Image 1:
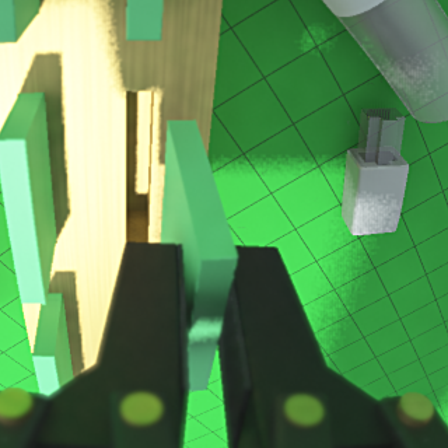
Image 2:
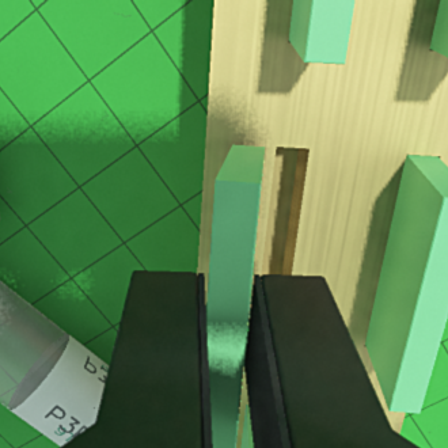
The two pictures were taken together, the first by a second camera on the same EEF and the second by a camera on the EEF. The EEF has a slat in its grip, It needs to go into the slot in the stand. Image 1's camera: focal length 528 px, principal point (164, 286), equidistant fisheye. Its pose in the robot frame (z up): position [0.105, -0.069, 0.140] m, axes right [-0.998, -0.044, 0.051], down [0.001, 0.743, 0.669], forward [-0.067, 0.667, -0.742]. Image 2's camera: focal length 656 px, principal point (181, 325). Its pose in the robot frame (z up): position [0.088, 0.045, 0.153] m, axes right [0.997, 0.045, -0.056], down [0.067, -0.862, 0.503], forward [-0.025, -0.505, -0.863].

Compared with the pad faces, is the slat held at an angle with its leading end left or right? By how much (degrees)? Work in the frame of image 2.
Right, 8°
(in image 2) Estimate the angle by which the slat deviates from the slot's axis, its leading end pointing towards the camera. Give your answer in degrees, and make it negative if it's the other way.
-9
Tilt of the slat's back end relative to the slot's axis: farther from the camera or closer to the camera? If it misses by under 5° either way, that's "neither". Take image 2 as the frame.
Closer
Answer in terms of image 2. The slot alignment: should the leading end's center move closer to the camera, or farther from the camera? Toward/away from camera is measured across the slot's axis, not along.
Farther
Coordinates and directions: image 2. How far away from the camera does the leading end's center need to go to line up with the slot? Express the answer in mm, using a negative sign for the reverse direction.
3.2
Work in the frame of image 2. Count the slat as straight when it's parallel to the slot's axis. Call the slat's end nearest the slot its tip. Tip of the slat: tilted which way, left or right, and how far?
3° to the right
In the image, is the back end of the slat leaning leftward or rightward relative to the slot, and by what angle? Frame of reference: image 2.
Leftward, 3°
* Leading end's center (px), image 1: (175, 196)
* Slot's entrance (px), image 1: (138, 173)
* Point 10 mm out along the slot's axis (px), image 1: (138, 196)
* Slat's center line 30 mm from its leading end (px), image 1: (197, 300)
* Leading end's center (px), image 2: (239, 257)
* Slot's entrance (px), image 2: (279, 251)
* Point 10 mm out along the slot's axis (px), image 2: (283, 273)
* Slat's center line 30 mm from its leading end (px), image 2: (229, 314)
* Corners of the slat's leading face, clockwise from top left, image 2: (232, 144), (265, 146), (244, 358), (216, 355)
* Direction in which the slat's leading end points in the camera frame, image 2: [0.13, -0.37, 0.92]
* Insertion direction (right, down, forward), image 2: [0.06, -0.50, 0.86]
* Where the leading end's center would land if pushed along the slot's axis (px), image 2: (238, 241)
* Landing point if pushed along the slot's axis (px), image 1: (173, 179)
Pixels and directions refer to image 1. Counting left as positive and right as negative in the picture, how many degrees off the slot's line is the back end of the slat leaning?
-4°
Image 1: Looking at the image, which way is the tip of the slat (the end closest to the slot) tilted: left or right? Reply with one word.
left
